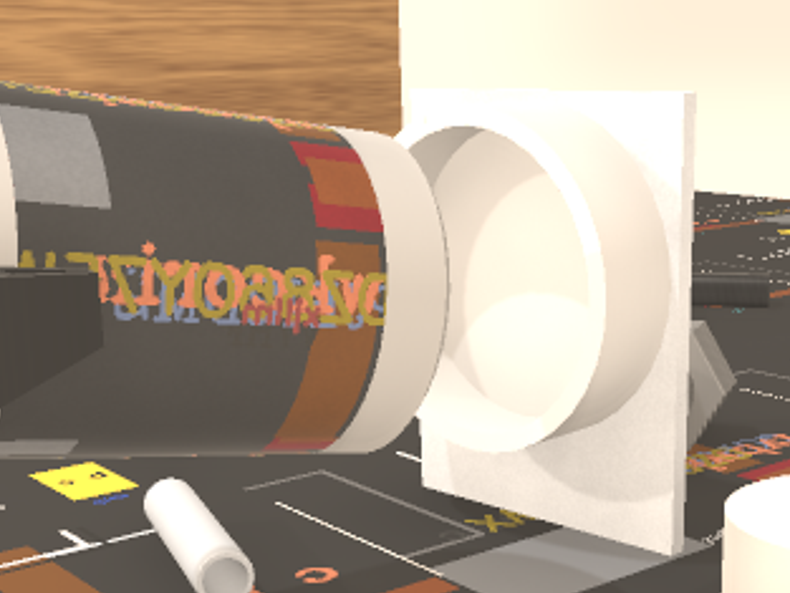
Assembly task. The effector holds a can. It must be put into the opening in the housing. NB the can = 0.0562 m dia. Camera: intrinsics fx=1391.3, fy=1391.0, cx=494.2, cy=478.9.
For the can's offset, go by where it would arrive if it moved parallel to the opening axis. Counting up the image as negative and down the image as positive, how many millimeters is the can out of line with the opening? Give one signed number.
-1 mm
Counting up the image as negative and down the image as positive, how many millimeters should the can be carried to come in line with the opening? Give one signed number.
+1 mm
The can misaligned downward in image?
No
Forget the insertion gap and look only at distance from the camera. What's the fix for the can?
Move it away from the camera.
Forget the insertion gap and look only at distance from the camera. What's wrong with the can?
Too close to the camera.
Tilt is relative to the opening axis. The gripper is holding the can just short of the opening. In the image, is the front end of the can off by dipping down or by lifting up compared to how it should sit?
down
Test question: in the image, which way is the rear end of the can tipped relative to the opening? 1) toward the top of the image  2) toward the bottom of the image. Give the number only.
1
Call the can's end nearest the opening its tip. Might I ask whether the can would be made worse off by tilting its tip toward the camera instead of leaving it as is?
Yes
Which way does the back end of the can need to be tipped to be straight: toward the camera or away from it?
The back end needs to be tipped toward the camera.
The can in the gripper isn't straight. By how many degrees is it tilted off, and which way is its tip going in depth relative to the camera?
10°, tip toward the camera
